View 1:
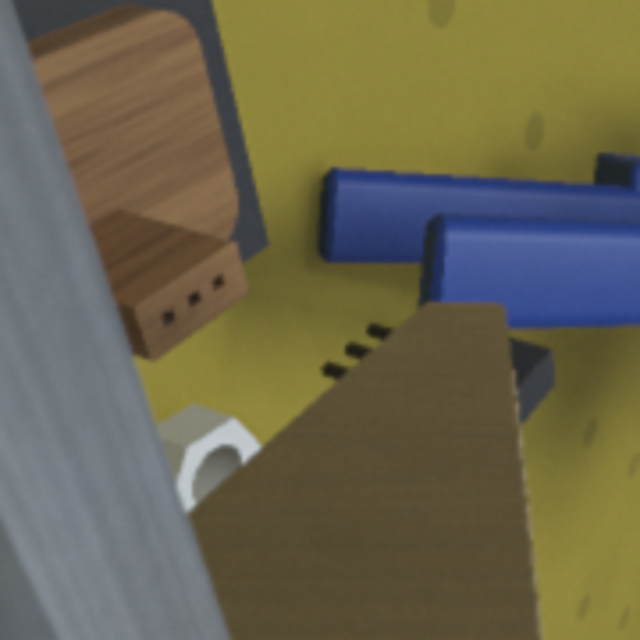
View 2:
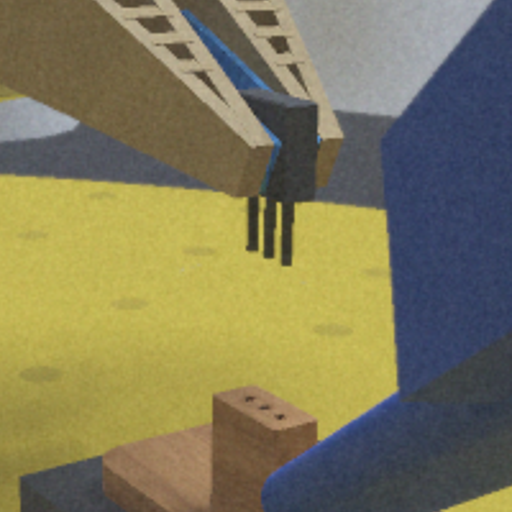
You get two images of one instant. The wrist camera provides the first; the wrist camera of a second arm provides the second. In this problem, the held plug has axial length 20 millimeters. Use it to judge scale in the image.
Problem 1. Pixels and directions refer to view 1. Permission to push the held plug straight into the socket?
Yes. It's lined up and straight, so guide it straight in.
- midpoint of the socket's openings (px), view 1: (195, 300)
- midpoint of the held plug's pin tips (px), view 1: (348, 348)
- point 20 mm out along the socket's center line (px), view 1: (349, 348)
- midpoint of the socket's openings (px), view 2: (264, 406)
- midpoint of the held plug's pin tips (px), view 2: (268, 258)
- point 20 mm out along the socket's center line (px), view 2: (269, 257)
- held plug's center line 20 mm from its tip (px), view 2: (273, 98)
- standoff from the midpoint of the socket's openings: 19.9 mm
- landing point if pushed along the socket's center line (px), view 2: (264, 406)
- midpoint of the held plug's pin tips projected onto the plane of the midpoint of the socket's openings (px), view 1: (194, 300)
